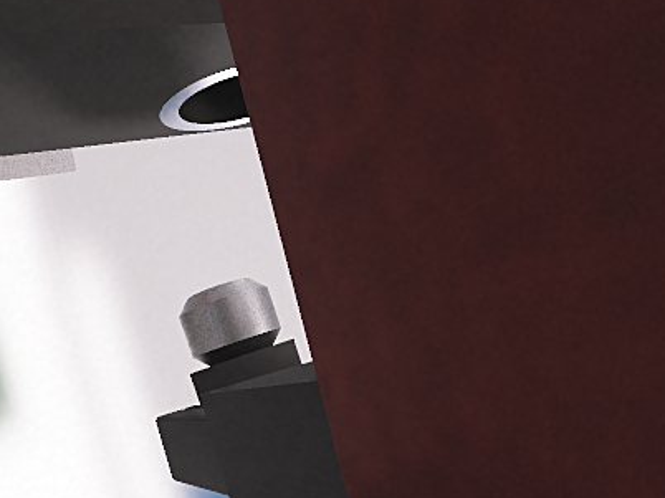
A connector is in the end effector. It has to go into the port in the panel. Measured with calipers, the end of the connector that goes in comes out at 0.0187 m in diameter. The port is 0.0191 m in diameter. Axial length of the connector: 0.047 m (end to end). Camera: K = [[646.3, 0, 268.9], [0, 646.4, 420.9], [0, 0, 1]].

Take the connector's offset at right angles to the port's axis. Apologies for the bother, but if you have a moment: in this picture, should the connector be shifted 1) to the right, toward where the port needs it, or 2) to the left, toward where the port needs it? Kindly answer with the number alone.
1
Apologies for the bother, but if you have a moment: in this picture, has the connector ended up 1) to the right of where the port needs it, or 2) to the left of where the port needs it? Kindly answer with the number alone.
2
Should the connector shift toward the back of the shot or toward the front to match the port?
Toward the front
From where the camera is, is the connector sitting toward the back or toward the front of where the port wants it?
back
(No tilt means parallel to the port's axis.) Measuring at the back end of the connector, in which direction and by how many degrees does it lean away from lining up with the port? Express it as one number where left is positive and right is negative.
-5°
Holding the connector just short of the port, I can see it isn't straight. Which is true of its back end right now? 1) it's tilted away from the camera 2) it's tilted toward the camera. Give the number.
2
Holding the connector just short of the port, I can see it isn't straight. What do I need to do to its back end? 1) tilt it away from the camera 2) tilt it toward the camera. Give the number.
1
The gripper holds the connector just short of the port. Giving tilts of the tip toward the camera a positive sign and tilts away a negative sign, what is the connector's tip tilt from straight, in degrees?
-3°
